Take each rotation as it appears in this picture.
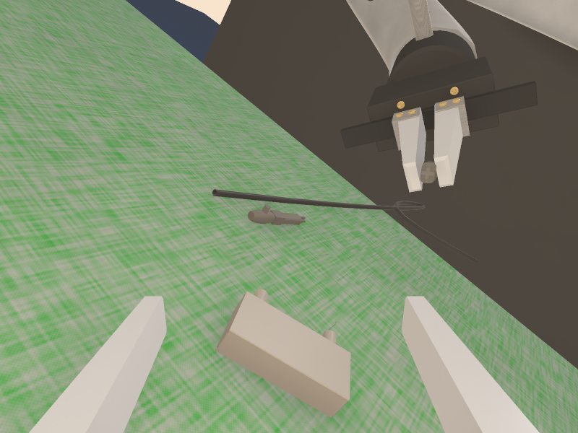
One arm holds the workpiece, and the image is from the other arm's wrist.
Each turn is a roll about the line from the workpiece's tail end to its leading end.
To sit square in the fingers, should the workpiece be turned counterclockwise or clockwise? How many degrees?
18° counterclockwise
